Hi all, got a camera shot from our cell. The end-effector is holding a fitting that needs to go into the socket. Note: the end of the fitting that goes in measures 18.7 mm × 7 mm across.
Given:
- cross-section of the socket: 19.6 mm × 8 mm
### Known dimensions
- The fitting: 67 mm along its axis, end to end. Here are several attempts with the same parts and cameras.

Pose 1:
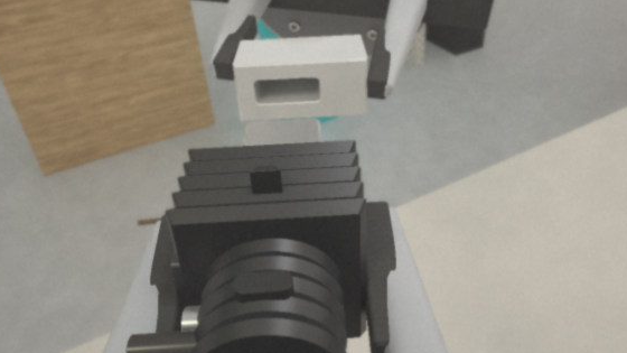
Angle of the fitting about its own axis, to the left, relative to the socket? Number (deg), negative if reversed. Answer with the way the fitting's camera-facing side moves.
0

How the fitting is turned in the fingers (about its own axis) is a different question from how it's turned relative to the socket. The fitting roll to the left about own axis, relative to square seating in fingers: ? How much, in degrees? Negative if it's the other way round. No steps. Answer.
0

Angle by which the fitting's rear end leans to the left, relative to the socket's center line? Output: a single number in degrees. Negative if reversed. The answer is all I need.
0

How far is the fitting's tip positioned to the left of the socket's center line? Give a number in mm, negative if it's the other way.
0.2

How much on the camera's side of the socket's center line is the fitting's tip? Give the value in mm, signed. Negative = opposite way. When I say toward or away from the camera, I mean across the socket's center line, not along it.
0.0

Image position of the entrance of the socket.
[287, 91]

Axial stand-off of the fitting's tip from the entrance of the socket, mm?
23.5 mm

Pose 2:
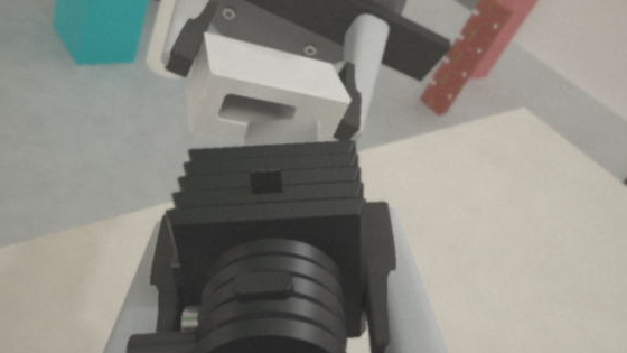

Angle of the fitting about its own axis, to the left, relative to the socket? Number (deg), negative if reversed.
25

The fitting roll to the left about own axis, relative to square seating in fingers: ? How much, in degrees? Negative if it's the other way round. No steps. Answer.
0

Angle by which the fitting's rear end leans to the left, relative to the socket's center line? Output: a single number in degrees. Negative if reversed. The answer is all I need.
12

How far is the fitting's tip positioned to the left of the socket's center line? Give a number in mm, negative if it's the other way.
-5.2

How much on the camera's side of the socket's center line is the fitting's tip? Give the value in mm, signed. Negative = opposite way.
-3.7

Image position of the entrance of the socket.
[257, 113]

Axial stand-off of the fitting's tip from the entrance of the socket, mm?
5.7 mm

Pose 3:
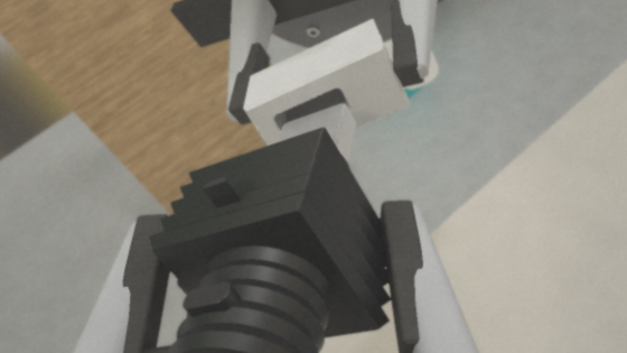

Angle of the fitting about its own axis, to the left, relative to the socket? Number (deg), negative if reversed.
2

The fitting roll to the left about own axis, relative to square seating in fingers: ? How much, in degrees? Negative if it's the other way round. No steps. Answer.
26

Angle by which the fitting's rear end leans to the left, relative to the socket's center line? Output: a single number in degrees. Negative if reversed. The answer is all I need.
12

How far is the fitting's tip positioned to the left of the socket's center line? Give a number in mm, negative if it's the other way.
-1.8

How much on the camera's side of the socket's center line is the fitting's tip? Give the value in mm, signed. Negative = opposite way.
-0.4

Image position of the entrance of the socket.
[312, 114]

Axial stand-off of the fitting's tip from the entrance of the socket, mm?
4.1 mm

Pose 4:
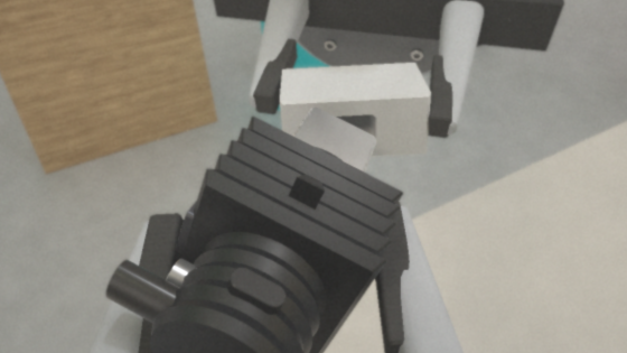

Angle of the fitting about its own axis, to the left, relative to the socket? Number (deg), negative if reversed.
-23

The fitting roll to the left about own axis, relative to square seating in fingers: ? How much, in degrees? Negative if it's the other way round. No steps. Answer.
-23

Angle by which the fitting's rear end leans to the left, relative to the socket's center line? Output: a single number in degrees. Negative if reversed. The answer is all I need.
19

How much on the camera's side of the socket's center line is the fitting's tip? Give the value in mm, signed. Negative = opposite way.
2.8

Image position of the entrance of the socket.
[339, 129]

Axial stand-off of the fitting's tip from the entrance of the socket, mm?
5.4 mm

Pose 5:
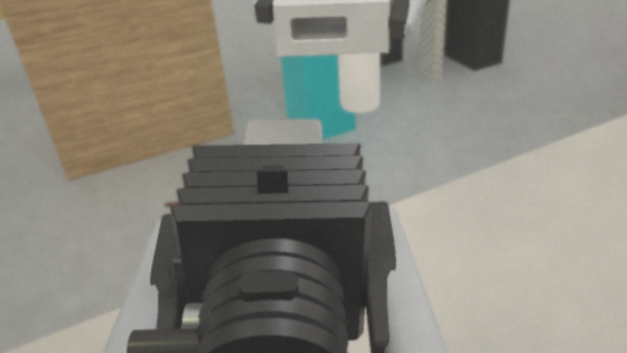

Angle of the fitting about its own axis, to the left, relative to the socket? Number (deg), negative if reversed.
-3

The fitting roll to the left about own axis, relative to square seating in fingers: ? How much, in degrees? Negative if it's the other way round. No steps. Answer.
-3

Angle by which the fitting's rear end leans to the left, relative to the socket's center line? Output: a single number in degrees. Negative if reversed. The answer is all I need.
-3

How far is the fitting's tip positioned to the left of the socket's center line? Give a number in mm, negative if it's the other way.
7.0

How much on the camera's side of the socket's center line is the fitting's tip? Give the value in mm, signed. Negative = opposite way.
-12.6

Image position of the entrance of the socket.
[319, 28]

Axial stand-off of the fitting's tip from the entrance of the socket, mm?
52.5 mm

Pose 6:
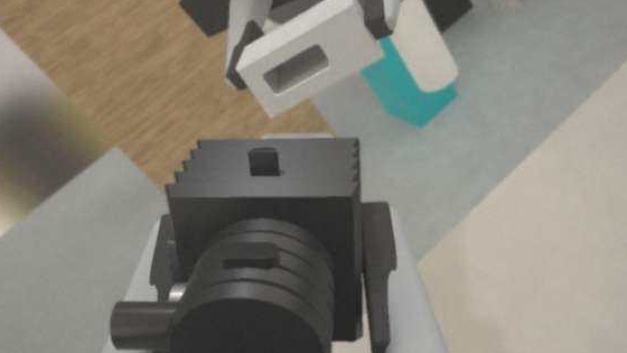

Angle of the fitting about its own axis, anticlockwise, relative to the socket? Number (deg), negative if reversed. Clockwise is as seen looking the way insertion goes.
-28

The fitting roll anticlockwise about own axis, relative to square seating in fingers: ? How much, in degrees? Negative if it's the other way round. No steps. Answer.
0

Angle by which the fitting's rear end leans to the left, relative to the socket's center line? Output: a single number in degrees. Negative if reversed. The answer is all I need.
4

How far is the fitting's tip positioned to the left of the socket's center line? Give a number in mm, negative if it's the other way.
-2.7

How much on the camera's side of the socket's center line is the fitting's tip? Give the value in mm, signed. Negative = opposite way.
-11.9

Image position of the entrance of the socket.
[296, 70]

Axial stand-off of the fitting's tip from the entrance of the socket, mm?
22.8 mm

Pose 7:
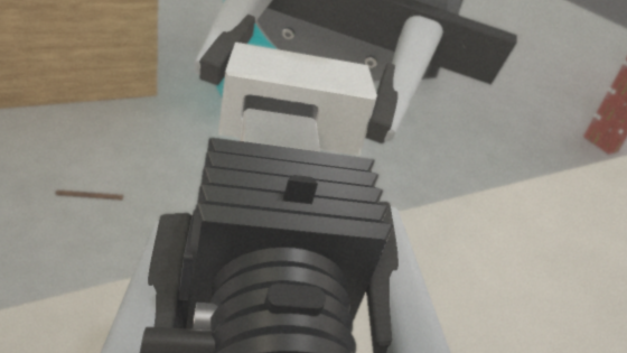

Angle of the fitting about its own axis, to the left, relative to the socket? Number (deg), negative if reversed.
-1

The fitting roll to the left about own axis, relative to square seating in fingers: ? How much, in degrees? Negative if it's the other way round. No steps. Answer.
-15

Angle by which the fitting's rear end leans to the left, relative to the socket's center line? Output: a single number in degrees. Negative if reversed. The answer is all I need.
-3

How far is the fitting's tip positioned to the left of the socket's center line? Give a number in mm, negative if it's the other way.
0.0

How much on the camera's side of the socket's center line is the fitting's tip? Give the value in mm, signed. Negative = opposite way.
-0.4

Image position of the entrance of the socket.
[279, 113]

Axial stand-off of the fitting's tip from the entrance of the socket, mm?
4.8 mm

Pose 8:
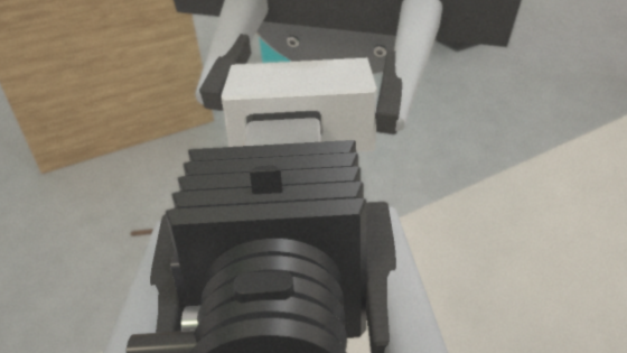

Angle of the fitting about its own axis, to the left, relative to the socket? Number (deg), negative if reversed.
0

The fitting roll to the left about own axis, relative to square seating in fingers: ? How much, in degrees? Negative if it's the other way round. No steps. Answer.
0

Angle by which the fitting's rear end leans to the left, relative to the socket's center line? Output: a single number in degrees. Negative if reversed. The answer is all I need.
0

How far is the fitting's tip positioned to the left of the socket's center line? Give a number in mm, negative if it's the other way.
0.0

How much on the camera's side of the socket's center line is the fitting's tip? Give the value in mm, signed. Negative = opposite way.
0.0

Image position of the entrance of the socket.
[284, 126]

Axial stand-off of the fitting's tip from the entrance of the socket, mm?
2.3 mm
